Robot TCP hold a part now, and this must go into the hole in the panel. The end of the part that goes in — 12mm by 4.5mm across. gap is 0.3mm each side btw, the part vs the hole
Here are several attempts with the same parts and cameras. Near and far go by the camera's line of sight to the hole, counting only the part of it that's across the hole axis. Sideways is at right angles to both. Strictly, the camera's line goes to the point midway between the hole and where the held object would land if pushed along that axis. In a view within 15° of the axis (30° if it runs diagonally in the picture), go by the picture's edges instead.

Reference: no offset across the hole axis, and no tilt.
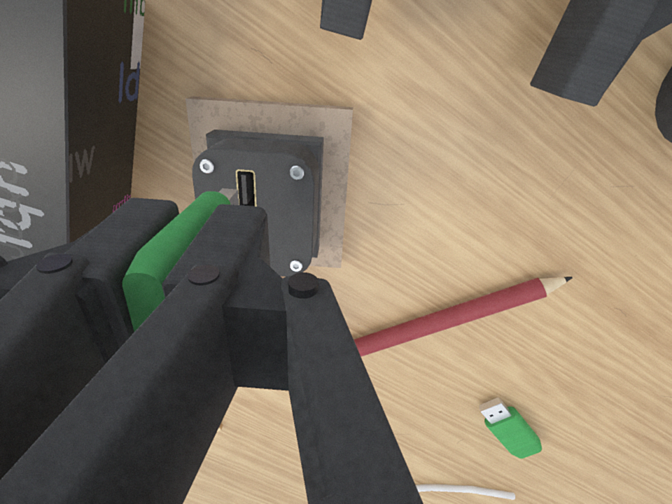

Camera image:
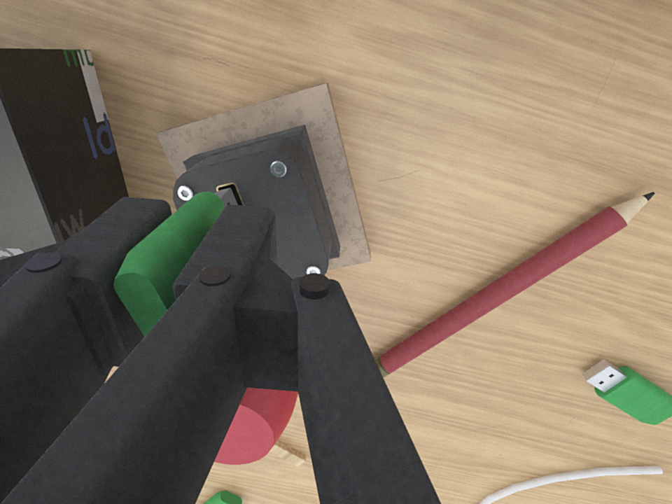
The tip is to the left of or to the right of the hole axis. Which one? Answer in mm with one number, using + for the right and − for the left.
0.0
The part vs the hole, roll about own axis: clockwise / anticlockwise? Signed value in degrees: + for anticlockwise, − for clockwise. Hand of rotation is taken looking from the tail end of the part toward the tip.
0
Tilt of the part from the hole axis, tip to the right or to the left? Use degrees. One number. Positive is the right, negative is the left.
0
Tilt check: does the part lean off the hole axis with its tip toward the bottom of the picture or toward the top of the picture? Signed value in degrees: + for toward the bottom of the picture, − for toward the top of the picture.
0
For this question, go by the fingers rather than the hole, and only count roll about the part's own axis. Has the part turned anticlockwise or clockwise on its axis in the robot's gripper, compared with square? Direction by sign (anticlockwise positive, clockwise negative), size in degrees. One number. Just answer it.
18
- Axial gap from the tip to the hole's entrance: 2.5 mm

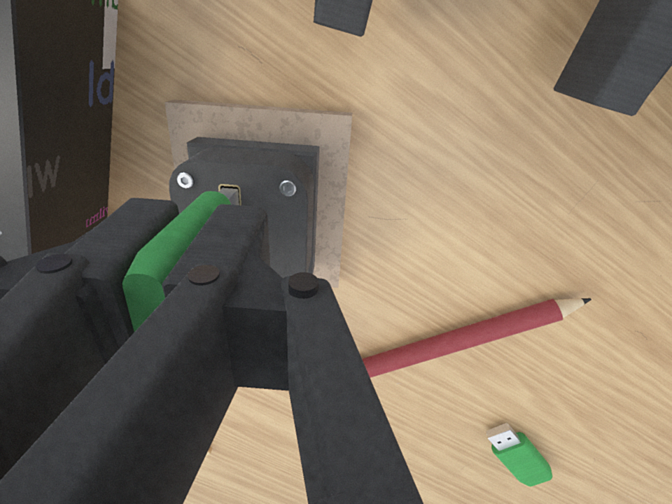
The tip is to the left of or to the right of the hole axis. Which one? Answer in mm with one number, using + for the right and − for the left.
0.2
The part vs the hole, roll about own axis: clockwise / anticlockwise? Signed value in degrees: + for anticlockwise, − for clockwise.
0
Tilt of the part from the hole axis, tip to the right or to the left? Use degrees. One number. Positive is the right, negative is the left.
0
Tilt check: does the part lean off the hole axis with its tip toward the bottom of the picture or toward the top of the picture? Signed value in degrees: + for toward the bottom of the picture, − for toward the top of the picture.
0
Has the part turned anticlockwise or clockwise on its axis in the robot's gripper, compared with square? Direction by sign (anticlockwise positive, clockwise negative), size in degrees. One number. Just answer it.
0
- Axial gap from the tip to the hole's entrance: 0.2 mm

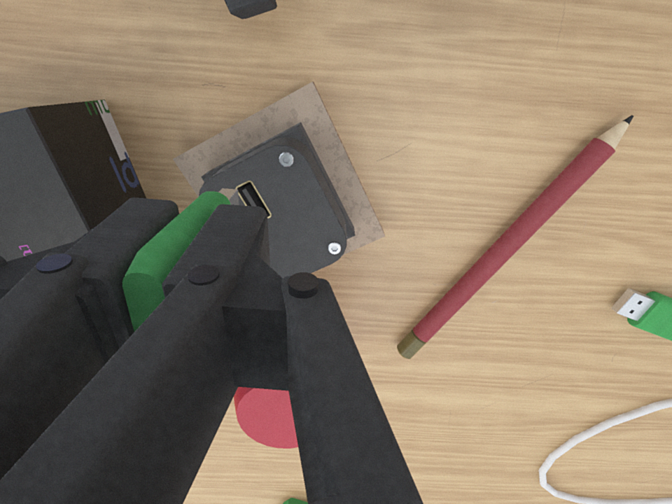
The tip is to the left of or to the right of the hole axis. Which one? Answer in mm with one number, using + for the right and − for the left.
-3.1
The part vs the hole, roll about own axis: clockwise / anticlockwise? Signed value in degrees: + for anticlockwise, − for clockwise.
-30
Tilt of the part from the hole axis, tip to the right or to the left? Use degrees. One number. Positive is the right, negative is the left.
3
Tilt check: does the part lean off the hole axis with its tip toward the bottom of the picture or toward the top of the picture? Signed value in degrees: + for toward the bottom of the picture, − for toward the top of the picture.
-3
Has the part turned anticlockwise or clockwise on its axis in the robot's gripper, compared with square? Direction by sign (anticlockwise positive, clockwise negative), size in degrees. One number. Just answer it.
0
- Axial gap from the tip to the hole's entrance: 15.2 mm

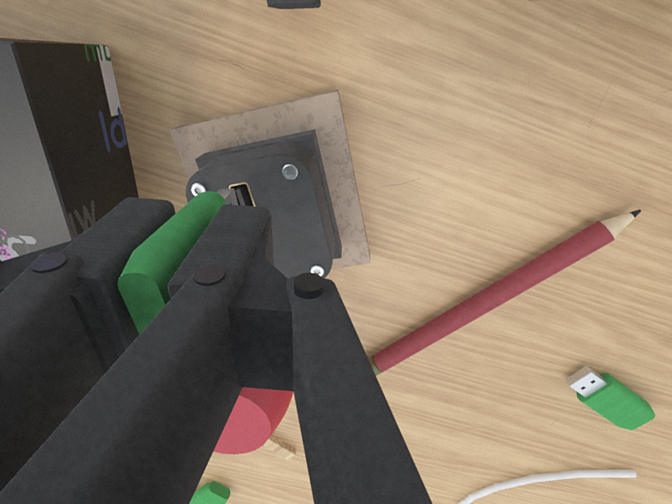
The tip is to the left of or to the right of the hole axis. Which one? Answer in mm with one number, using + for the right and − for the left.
-1.8
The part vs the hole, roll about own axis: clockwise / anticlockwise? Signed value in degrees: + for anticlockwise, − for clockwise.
-6
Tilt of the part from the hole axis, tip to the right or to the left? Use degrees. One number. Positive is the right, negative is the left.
0
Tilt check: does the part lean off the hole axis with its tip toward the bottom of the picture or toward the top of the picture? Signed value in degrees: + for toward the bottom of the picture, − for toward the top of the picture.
0
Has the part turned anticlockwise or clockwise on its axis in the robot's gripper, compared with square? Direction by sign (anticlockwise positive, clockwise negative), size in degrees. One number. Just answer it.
10
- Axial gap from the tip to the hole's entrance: 6.8 mm

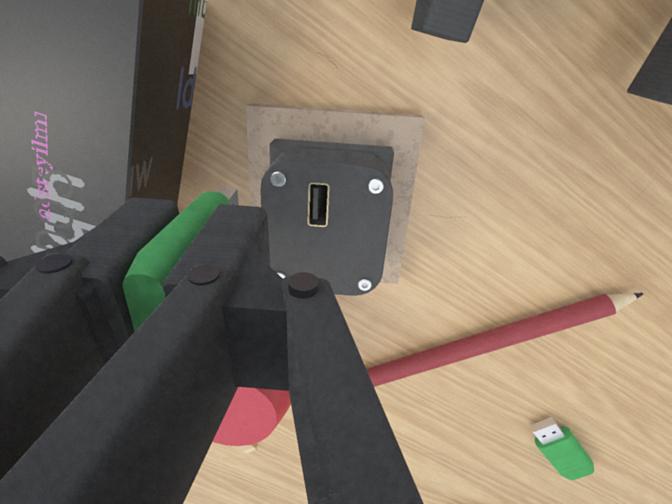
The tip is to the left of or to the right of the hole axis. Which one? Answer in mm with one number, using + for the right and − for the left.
-21.1
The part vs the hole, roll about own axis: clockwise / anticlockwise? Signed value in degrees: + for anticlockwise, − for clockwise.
0
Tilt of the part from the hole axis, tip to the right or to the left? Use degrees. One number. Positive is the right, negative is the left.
-1
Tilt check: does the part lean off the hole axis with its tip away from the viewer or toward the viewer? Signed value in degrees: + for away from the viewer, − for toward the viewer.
-1
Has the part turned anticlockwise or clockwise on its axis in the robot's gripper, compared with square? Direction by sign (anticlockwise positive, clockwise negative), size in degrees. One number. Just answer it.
0
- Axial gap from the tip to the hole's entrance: 6.8 mm

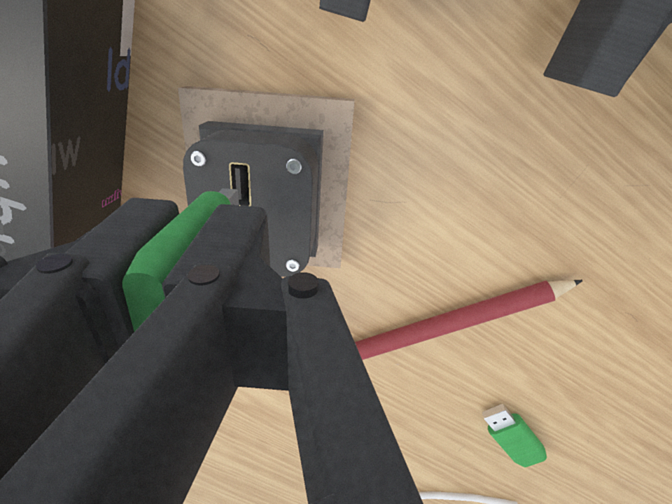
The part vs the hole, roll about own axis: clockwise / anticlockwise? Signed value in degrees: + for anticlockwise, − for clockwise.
0
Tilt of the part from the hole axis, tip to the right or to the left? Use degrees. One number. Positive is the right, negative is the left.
0
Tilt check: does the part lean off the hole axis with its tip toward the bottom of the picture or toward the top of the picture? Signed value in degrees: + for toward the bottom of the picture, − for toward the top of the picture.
0
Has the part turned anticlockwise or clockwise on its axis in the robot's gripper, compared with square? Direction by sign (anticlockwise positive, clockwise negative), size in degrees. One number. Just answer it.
0
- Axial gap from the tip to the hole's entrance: 10.1 mm

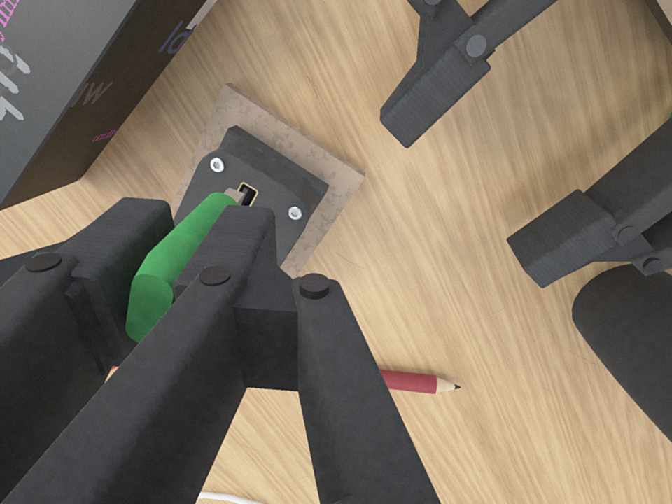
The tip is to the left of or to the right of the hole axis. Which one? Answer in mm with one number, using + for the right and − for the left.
2.6
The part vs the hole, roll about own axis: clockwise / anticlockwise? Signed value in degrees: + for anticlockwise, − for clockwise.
11
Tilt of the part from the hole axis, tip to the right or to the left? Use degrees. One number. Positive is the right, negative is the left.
-2
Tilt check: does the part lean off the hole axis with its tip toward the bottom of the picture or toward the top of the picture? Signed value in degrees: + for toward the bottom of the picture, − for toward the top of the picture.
-2
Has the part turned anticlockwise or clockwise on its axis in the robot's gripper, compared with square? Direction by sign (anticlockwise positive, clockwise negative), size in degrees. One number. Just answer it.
-18
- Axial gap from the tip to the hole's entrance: 15.7 mm
